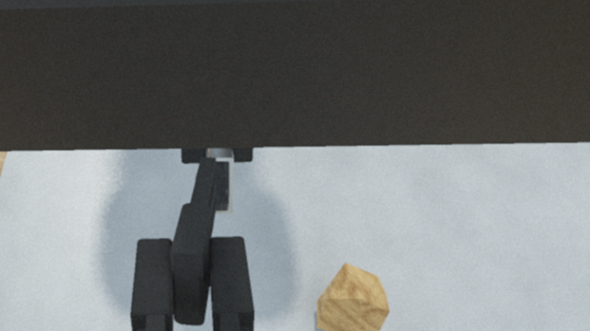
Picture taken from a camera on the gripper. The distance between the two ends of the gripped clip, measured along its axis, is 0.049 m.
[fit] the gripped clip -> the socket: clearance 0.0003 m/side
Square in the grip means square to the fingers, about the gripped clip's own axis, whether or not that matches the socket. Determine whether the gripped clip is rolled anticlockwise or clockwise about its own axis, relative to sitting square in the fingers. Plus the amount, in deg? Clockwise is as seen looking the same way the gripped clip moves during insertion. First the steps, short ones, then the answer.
Across its tip, its midline runs from [201, 181] to [216, 182]
Square in the fingers, that would run from [201, 181] to [216, 182]
So it's rolled about 0°
Answer: 0 deg

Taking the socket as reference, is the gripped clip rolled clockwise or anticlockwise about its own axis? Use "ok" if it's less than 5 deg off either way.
ok

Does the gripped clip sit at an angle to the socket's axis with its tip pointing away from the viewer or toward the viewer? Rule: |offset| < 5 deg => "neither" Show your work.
Tip at [208, 181]
30 mm back along its center line: [197, 241]
If it were straight, that would be at [213, 251]
The difference has a component of 9.7 px toward the viewer
At about 2.7 px/mm, that's 9.7 / 2.7 = 3.6 mm
Its rear end leans asin(3.6 / 30) = 7° that way, so its tip points away from the viewer
Answer: Away

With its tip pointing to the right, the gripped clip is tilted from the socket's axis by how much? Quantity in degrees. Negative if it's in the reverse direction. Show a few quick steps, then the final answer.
Tip at [208, 181]
30 mm back along its center line: [197, 241]
If it were straight, that would be at [213, 251]
The difference has a component of 15.8 px to the left
At about 3.65 px/mm, that's 15.8 / 3.65 = 4.3 mm
Its rear end leans asin(4.3 / 30) = 8° that way, so its tip points to the right
Answer: 8

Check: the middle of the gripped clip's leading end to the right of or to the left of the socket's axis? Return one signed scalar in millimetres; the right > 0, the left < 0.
-3.8

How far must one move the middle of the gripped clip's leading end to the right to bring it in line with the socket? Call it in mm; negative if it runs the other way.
3.8

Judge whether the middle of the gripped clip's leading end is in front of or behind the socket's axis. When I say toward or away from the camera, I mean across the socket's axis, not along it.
In front
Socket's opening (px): [220, 186]
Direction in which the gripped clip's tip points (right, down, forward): [0.15, -0.37, 0.92]
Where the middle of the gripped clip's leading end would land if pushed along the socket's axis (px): [208, 178]
